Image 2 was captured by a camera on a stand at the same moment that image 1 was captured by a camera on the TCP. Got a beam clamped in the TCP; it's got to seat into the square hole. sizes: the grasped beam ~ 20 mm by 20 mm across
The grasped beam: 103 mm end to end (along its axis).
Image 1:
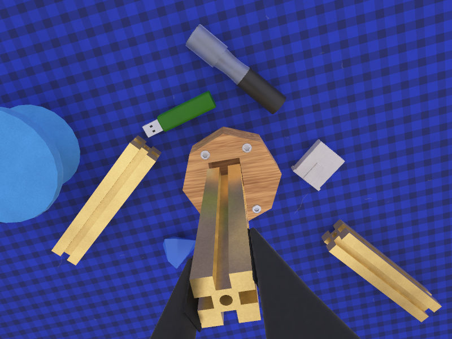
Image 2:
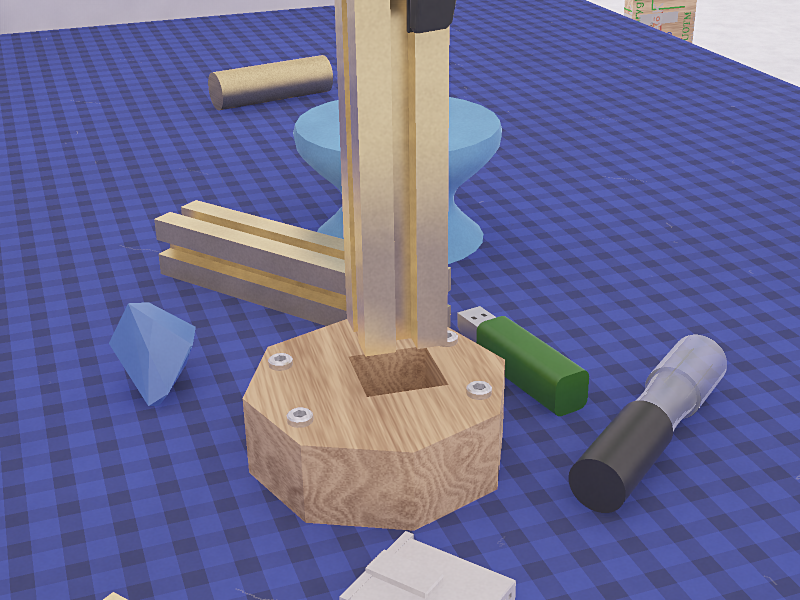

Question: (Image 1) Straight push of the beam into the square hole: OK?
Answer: Yes. It's lined up and straight, so guide it straight in.
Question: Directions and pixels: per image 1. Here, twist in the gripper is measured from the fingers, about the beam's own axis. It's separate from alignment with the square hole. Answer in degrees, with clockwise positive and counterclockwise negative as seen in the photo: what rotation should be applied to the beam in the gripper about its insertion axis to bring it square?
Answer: -20°
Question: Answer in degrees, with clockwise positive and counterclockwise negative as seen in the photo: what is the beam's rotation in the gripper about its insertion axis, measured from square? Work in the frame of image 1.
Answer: +20°
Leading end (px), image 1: (226, 181)
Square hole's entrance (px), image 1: (226, 174)
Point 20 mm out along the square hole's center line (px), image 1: (226, 186)
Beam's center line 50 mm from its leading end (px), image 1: (226, 220)
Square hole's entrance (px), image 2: (397, 370)
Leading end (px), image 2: (396, 331)
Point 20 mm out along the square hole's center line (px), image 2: (396, 298)
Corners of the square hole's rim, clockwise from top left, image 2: (348, 356), (425, 345), (448, 384), (366, 397)
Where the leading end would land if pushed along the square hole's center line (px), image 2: (396, 370)
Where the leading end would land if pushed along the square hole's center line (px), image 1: (226, 175)
